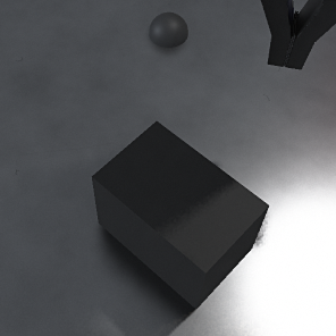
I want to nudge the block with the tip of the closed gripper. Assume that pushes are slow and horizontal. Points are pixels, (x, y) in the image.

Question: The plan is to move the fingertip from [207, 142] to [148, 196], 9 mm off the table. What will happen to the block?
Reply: It slides, and turns counterclockwise by about 35° (seen from above).
